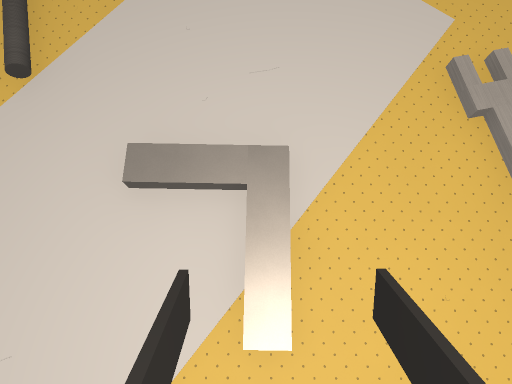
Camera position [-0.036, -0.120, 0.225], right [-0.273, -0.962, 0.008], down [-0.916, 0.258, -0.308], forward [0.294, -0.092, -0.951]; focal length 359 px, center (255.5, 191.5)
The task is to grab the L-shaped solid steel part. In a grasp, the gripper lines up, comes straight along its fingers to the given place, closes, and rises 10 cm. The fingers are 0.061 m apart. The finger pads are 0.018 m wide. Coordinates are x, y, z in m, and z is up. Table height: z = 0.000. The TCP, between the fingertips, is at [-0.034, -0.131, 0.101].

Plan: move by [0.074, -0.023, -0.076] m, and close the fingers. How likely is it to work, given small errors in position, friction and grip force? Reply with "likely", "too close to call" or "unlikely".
unlikely

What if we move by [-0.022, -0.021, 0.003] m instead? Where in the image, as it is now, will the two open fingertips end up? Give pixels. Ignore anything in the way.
[271, 344] and [465, 342]
